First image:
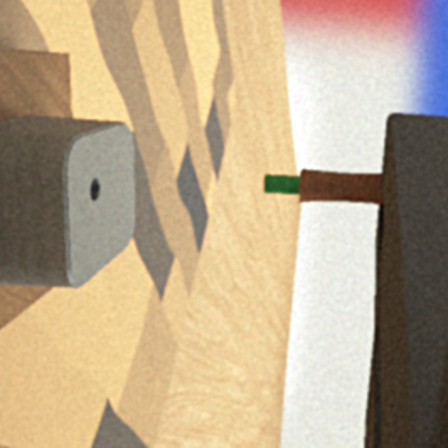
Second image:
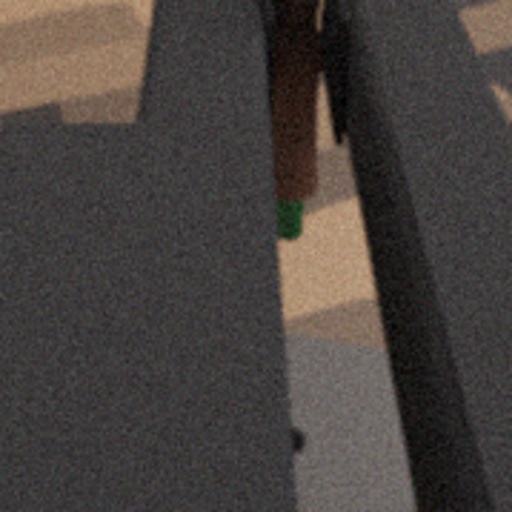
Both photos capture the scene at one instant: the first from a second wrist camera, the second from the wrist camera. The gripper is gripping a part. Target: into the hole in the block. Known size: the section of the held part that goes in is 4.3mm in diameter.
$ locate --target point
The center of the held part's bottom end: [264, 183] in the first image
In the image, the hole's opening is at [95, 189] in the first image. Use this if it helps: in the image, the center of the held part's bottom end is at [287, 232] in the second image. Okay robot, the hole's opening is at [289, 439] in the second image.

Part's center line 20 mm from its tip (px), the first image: [355, 187]
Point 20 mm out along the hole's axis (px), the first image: [194, 195]
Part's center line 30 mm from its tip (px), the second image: [295, 37]
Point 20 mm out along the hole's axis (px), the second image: [293, 336]
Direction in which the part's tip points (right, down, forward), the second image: [-0.01, 0.93, 0.36]
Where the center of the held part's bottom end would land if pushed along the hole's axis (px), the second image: [281, 410]
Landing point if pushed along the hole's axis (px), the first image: [105, 173]

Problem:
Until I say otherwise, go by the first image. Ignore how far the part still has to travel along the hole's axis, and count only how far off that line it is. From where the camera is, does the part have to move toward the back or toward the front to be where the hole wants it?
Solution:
front

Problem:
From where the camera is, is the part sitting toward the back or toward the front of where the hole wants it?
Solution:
back

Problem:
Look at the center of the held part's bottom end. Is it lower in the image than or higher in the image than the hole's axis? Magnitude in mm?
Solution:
Higher, 3.4 mm

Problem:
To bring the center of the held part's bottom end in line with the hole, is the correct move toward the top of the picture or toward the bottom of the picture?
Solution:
Down

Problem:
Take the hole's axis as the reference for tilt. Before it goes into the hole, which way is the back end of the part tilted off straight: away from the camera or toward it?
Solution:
The back end is tilted 3° away from the camera.

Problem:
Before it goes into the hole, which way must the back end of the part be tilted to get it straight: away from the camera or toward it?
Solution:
The back end must be tilted 3° toward the camera.
